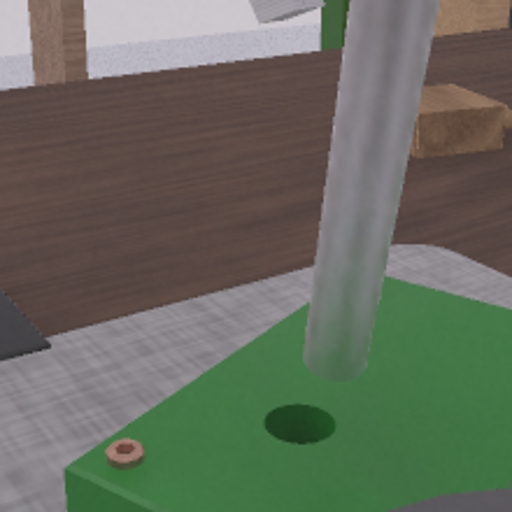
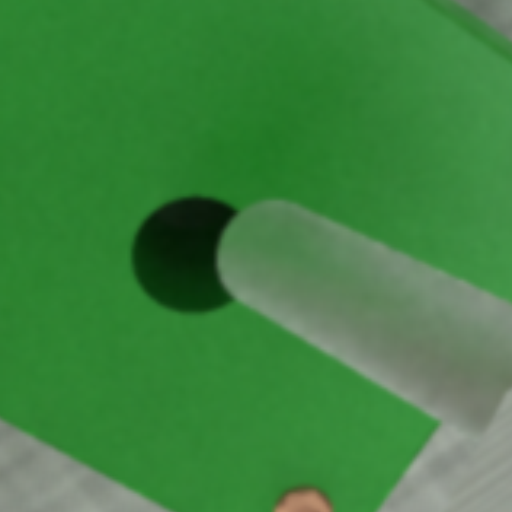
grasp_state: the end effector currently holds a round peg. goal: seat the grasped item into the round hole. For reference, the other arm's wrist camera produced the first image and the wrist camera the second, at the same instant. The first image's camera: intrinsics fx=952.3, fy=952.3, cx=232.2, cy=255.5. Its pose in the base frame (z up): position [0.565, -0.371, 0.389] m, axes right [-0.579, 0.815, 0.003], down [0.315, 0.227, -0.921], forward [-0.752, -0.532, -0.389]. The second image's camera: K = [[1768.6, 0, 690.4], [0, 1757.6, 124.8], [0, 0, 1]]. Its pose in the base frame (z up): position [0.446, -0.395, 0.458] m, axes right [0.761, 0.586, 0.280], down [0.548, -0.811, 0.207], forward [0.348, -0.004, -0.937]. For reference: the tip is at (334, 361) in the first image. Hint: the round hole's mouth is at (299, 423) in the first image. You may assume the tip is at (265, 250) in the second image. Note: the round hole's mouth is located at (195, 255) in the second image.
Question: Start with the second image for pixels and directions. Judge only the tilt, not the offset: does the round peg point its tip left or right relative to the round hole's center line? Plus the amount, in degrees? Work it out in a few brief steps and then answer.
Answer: Tip at (265, 250)
30 mm back along its center line: (464, 355)
If it were straight, that would be at (294, 394)
The difference has a component of 175.9 px right
At about 17.44 px/mm, that's 175.9 / 17.44 = 10.1 mm
Its tail end leans asin(10.1 / 30) = 20° that way, so its tip points left
=> Left, 20°

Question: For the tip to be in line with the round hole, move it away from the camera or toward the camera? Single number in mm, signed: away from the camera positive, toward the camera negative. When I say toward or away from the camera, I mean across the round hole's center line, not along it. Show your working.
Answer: The second image: tip at (265, 250), round hole at (195, 255)
The first image: tip at (334, 361), round hole at (299, 423)
Let g be the gap along the axis, d the offset away from the second image's camera, and s the offset to the right in the second image
s ≈ 5.1 mm
In the second image it looks 0.1 mm out along the axis: 0.28 g + 0.96 d - 0.06 s = 0.1
In the first image it looks 7.8 mm out along the axis: 0.84 g - 0.1 d - 0.53 s = 7.8
Solving: g = 12.1 mm, d = -3.1 mm
=> 3.1
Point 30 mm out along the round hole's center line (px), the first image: (307, 214)
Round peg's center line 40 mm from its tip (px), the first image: (379, 88)
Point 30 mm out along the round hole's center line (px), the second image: (203, 386)
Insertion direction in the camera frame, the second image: [-0.28, -0.21, 0.94]
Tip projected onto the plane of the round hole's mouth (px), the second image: (257, 209)
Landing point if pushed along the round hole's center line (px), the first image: (330, 443)
